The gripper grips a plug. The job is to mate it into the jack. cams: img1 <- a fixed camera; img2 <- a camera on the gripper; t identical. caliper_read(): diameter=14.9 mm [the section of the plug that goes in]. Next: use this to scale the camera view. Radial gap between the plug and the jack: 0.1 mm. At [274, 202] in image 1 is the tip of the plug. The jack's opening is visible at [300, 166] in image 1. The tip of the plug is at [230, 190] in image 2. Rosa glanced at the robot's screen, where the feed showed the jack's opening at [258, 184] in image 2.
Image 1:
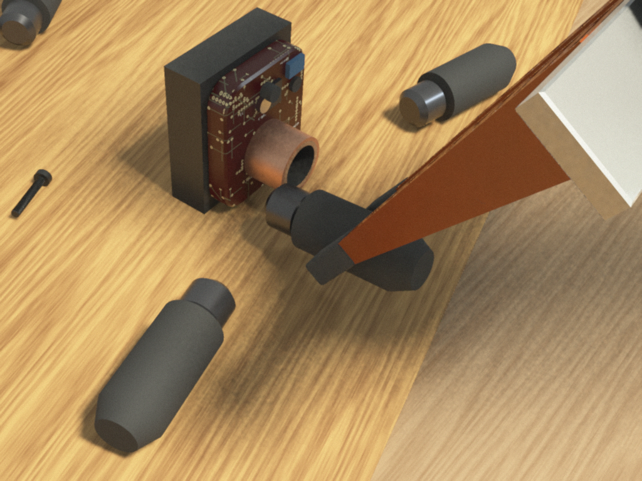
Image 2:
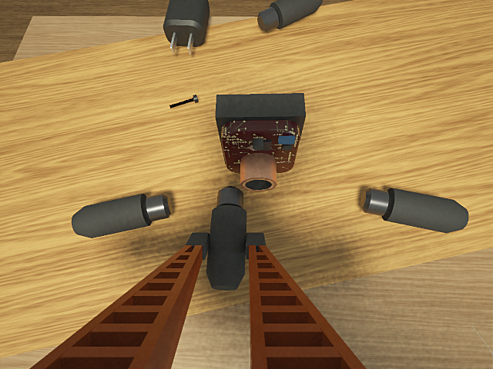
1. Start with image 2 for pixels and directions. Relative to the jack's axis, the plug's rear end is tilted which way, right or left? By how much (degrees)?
left, 2°
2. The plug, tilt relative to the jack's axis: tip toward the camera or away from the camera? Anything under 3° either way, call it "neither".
away
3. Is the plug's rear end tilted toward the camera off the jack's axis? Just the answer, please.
yes
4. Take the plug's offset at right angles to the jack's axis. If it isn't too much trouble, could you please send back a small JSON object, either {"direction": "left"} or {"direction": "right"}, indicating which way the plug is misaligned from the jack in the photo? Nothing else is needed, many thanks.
{"direction": "left"}
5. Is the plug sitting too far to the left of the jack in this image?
Yes
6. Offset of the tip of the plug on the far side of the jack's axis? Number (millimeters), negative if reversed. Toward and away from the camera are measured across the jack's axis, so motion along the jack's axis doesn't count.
4.2
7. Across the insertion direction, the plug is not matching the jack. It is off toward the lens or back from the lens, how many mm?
Back from the lens, 4.2 mm.
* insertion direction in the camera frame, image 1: [-0.82, -0.44, 0.37]
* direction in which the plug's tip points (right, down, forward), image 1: [-0.80, -0.38, 0.46]
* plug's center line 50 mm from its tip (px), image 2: [225, 279]
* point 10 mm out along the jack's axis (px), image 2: [258, 201]
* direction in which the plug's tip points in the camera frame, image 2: [0.03, -0.87, 0.49]
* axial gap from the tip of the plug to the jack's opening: 1.8 mm
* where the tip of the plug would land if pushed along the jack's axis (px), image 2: [230, 187]
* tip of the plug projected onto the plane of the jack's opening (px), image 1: [270, 200]
